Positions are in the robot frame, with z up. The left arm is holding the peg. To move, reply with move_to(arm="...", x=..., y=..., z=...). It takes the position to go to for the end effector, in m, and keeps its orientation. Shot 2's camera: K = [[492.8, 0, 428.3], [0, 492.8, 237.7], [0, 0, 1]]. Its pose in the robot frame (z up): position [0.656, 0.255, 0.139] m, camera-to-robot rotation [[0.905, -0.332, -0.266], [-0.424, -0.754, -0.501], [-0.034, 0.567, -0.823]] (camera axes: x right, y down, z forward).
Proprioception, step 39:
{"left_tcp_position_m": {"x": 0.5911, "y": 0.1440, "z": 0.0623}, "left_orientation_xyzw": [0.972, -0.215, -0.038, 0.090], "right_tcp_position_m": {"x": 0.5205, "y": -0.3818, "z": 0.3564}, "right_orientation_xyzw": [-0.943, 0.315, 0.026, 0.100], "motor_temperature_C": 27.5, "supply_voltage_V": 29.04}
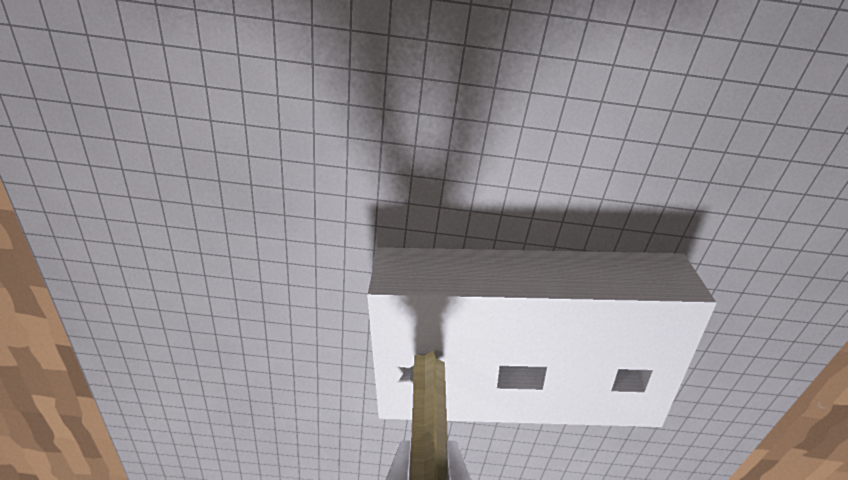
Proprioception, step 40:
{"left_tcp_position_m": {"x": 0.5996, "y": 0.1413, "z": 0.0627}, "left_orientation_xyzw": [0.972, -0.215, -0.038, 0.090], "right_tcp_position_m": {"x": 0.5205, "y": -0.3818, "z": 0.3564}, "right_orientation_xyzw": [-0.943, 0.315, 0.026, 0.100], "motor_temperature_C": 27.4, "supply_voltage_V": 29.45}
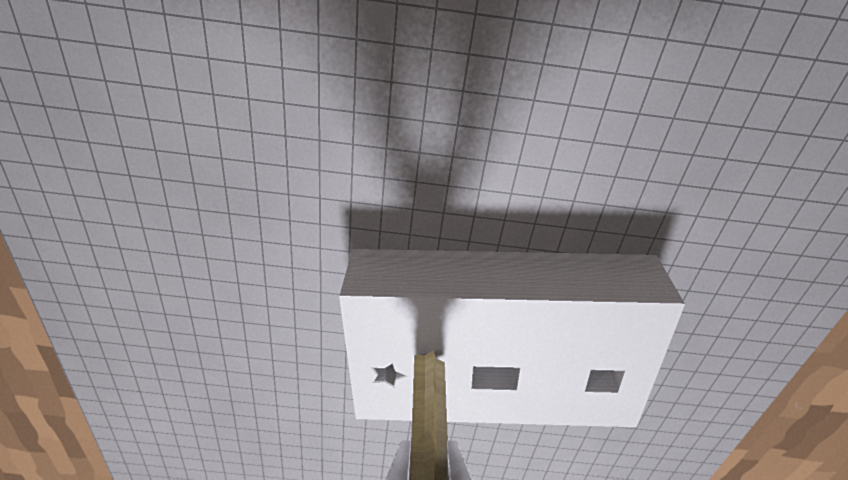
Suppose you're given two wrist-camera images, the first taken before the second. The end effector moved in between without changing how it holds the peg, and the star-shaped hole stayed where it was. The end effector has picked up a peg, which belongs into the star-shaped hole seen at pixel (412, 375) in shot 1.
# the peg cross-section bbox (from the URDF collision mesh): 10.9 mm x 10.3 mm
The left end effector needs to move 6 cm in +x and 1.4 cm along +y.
move_to(arm="left", x=0.6596, y=0.1553, z=0.0627)

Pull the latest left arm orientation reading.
[0.972, -0.215, -0.038, 0.090]
